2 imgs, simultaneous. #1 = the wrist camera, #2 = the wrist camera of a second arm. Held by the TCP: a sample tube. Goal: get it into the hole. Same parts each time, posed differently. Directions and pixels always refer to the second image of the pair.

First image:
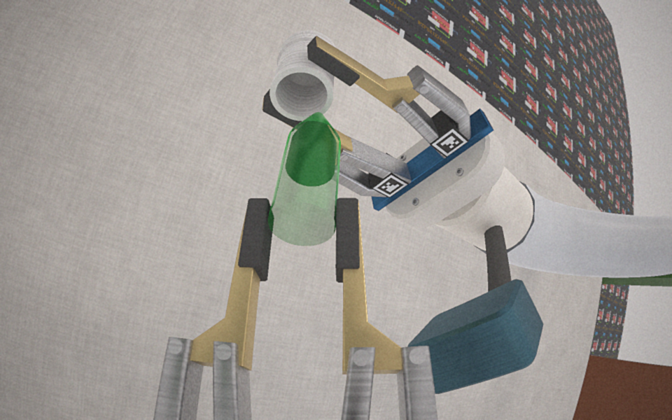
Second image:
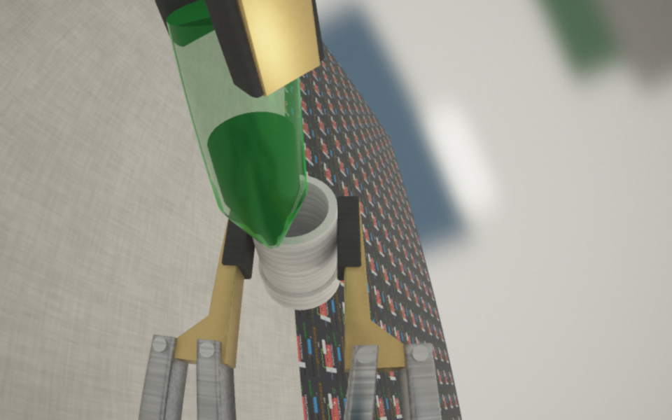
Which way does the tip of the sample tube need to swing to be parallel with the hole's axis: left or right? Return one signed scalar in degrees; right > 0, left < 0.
+1

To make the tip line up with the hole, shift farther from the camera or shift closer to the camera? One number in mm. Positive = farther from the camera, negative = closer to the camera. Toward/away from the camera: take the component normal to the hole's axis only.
+11.7

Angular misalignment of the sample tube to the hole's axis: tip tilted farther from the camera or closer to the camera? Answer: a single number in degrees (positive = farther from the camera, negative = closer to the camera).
-2

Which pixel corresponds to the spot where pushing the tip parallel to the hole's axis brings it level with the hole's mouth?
(272, 241)

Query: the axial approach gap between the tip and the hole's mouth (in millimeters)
0.3

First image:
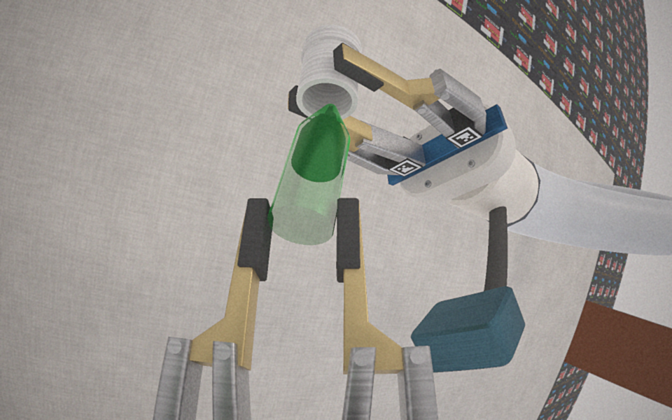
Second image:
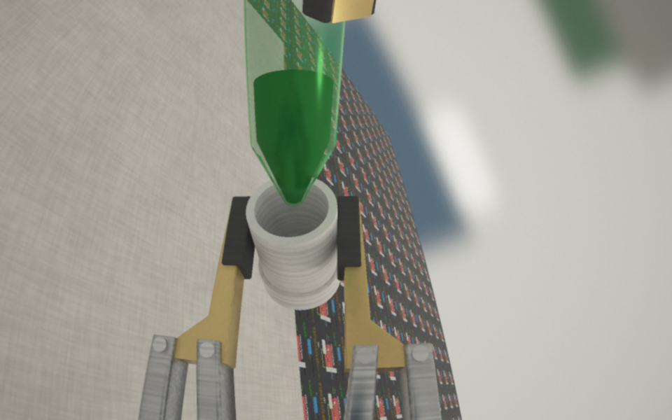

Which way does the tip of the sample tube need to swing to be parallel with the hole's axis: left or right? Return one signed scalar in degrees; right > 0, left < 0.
+5

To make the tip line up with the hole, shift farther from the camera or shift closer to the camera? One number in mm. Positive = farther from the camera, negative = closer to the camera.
+1.8

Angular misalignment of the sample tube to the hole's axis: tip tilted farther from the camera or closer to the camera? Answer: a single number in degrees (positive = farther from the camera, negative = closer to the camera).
-9

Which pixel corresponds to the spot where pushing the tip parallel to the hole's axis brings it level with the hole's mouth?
(295, 210)

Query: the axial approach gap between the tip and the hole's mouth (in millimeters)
4.6

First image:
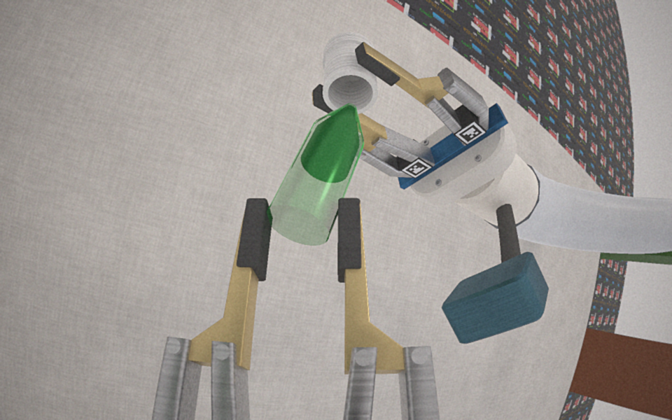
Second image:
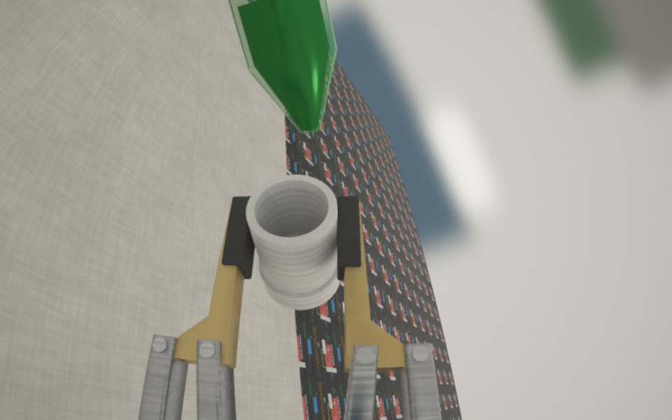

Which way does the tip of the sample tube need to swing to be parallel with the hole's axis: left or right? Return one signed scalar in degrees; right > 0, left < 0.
-9

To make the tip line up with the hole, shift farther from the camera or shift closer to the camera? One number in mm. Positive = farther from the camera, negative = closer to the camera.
-5.5

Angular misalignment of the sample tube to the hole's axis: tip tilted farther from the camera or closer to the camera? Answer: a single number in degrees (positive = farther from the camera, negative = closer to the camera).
-14

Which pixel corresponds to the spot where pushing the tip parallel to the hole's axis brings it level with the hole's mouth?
(314, 191)

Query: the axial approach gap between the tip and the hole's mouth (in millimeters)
24.8

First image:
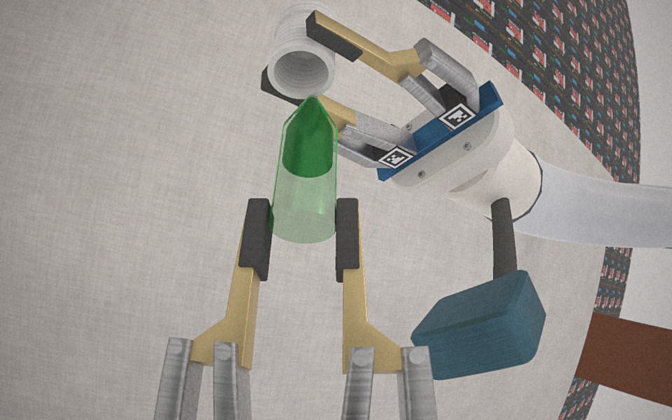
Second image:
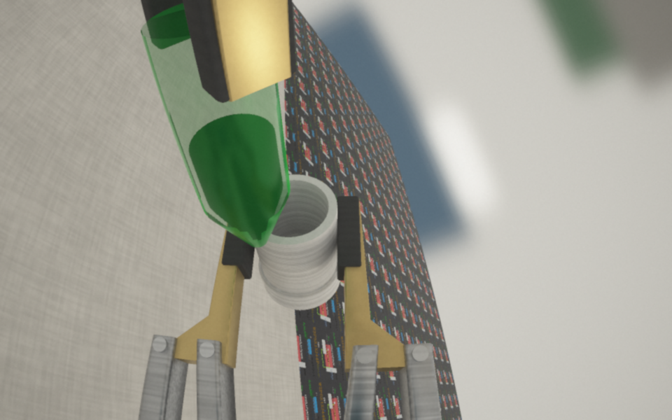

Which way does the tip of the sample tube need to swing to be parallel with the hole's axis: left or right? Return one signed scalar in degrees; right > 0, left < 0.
0

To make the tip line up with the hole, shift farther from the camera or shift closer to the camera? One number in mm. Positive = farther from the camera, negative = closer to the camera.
+9.9

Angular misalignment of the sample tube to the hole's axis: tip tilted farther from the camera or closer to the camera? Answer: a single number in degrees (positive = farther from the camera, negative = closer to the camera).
0

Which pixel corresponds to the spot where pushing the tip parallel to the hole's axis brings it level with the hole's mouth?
(258, 239)

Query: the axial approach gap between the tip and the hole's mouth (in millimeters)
0.1

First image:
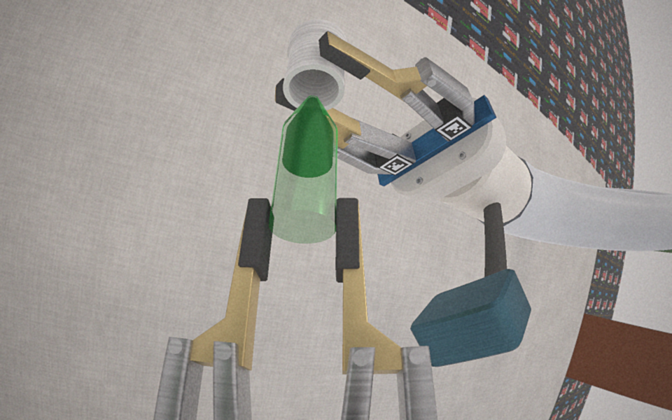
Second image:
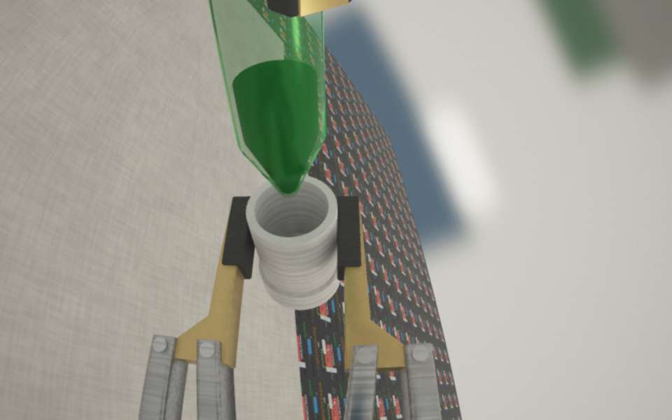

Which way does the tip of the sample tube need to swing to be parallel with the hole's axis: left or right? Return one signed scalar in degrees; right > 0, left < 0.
0

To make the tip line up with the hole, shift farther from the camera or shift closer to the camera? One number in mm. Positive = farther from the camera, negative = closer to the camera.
0.0

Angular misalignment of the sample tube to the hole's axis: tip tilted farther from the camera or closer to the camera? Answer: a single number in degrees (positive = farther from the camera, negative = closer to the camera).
0

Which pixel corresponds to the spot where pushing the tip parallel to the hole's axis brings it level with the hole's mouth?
(291, 206)

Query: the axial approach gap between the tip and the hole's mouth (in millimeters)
7.7

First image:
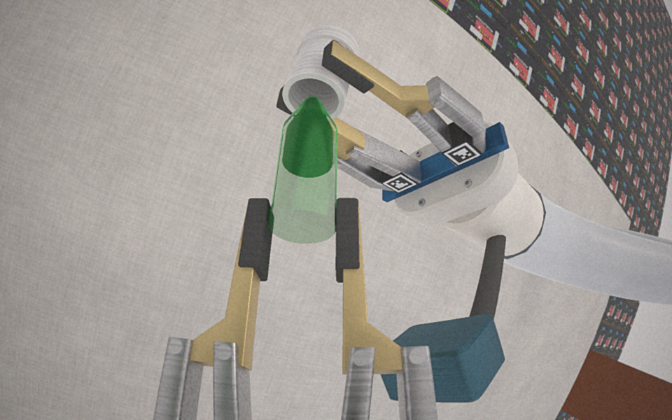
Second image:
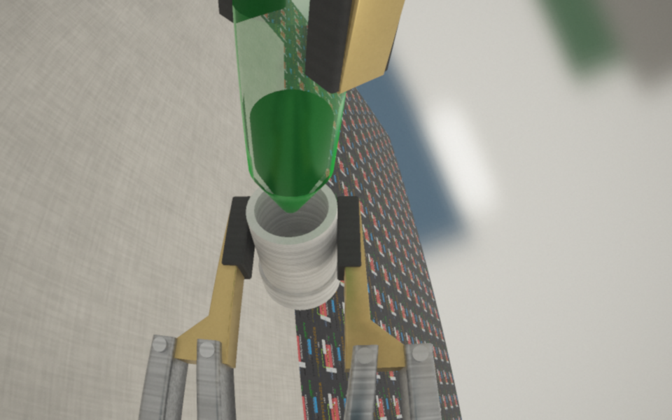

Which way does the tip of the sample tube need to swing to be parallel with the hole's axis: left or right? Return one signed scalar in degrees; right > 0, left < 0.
+5

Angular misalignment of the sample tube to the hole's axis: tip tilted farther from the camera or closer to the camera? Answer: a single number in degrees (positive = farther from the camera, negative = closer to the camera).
+8

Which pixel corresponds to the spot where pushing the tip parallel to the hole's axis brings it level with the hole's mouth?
(290, 206)

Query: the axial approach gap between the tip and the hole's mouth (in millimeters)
0.6
